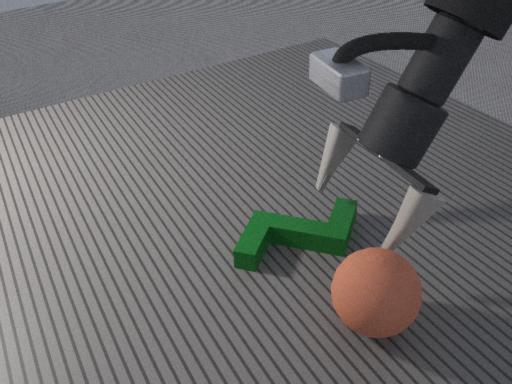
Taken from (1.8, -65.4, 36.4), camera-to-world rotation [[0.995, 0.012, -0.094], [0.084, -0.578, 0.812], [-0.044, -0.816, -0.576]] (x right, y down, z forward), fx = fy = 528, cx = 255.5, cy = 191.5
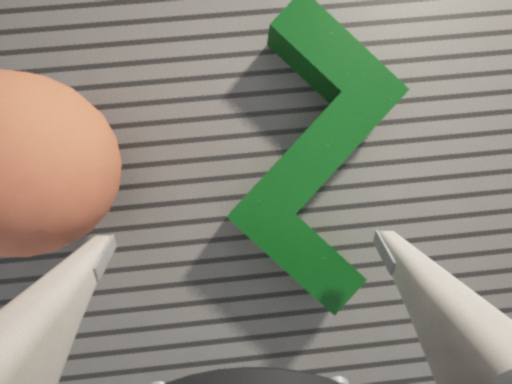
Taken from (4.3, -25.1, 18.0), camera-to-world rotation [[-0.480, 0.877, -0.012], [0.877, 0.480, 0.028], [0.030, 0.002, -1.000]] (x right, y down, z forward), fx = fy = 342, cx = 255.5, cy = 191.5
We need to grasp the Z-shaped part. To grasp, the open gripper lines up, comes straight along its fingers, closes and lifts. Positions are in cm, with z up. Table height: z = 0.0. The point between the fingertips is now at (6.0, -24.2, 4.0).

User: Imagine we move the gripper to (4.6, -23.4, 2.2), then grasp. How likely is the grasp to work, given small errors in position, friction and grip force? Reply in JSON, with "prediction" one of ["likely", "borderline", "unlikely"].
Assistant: {"prediction": "borderline"}
